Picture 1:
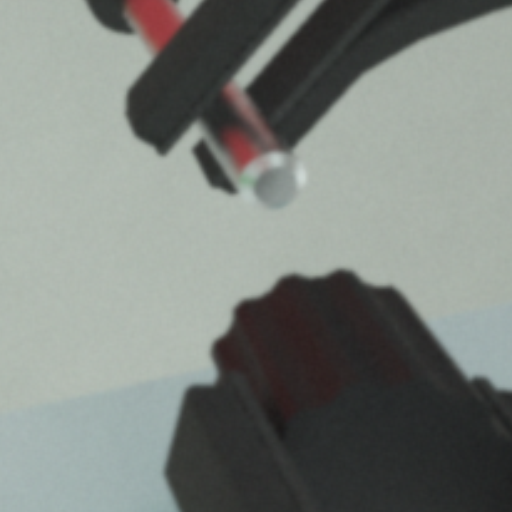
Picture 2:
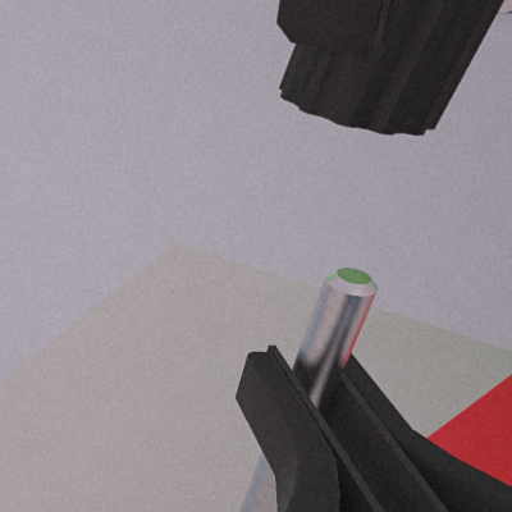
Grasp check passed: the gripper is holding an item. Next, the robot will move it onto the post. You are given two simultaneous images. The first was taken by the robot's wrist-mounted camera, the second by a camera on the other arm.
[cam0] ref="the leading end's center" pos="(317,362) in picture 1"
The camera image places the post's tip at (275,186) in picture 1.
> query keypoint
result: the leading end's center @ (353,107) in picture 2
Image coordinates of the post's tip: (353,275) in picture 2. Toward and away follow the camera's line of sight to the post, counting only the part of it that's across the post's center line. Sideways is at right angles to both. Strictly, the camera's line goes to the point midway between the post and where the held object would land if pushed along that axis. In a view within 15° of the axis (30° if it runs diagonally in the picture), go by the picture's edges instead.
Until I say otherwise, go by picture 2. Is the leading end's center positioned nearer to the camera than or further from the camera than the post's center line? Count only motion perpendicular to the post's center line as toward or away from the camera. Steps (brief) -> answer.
Picture 2: leading end at (353,107), post at (353,275)
Picture 1: leading end at (317,362), post at (275,186)
Let g be the gap along the axis, d the offset away from picture 2's camera, and s the offset to the right in picture 2
s ≈ -6.4 mm
In picture 2 it looks 19.0 mm out along the axis: 0.89 g + 0.46 d + 0.02 s = 19.0
In picture 1 it looks -5.4 mm across the axis (right is positive): -0.97 d + 0.22 s = -5.4
Solving: g = 19.4 mm, d = 4.1 mm
=> further

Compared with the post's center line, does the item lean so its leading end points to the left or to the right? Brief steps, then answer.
Leading end at (353,107)
10 mm back along its center line: (394,18)
If it were straight, that would be at (384,17)
The difference has a component of 10.2 px to the right
At about 10.24 px/mm, that's 10.2 / 10.24 = 1.0 mm
Its rear end leans asin(1.0 / 10) = 6° that way, so its leading end points to the left
=> left

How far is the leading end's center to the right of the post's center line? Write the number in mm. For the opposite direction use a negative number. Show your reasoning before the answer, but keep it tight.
Leading end at (353,107), post at (353,275)
Gap along the axis ≈ 19.4 mm
Pushed straight on, it lands at (306,248)
Its miss has a component of 54.5 px to the left
Scale that way ≈ 8.49 px/mm
Offset = 54.5 / 8.49 = 6.4 mm
=> -6.4
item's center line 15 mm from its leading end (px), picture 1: (370,456)
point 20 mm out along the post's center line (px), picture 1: (348,287)
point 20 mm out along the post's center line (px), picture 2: (414,122)
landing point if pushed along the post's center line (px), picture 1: (252,256)

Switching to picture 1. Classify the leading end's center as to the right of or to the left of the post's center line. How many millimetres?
left, 5.2 mm

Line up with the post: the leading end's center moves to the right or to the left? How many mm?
right, 5.2 mm

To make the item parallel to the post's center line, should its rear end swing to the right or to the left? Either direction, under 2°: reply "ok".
ok

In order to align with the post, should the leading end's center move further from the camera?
no

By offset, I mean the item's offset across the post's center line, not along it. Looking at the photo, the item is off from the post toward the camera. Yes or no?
No
